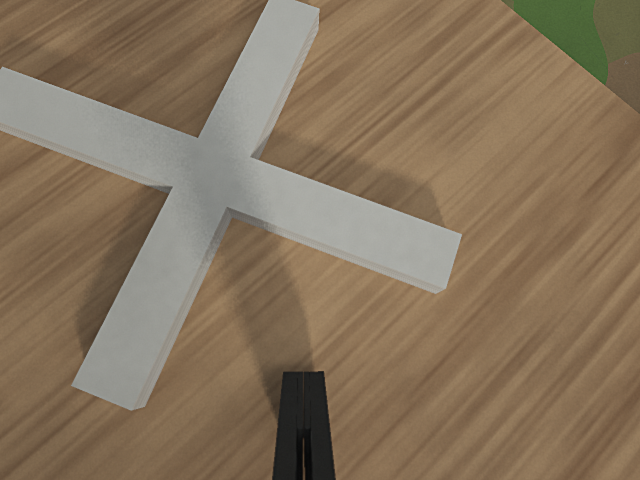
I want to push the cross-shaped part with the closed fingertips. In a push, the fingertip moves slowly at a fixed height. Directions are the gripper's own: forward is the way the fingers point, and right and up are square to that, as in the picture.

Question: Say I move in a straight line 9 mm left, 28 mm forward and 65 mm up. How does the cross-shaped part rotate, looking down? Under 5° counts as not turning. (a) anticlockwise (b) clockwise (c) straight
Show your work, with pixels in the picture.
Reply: The push goes from [303, 406] to [275, 186].
In the picture, it goes mostly up.
The center of mass is at [215, 178].
The push's line passes right of the center of mass.
Pushing up, right of the center of mass, turns it counterclockwise.
Answer: a

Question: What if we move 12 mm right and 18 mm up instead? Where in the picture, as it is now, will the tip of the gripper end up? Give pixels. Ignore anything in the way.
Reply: [345, 349]
